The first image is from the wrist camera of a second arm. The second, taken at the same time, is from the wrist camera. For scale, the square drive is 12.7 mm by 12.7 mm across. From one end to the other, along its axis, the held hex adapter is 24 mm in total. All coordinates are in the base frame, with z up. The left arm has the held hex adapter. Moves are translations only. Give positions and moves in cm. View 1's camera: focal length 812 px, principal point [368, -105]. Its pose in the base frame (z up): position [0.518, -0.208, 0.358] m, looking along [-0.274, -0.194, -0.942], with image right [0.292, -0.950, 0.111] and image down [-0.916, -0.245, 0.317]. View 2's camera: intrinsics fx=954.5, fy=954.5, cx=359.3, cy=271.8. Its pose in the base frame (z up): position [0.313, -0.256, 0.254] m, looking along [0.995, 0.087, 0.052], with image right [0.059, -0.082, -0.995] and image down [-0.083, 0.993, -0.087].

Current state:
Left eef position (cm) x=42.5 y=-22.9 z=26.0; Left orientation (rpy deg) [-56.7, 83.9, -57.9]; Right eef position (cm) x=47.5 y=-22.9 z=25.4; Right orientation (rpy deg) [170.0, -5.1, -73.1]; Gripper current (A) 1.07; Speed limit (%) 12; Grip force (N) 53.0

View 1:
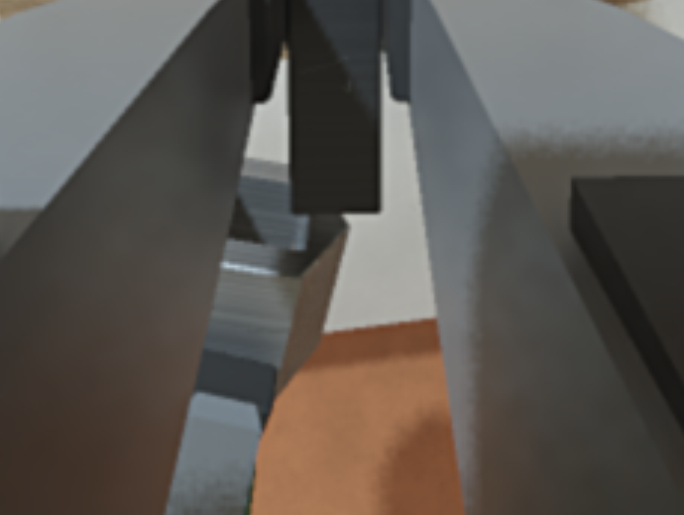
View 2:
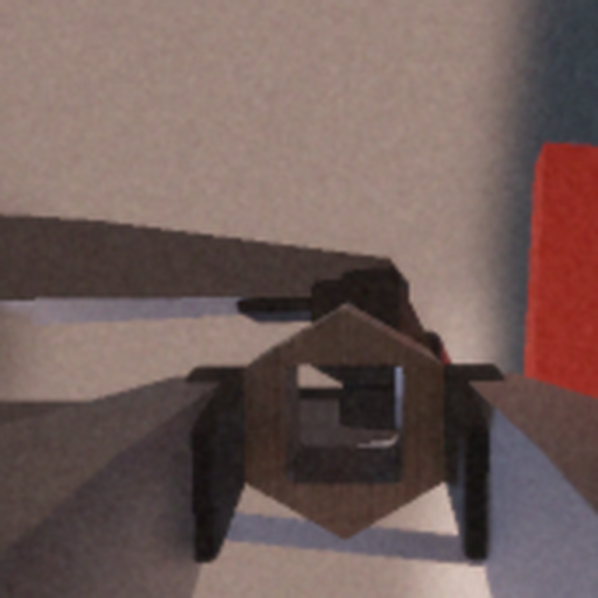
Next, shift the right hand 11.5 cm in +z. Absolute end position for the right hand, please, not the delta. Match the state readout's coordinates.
x=47.5 y=-22.9 z=36.9
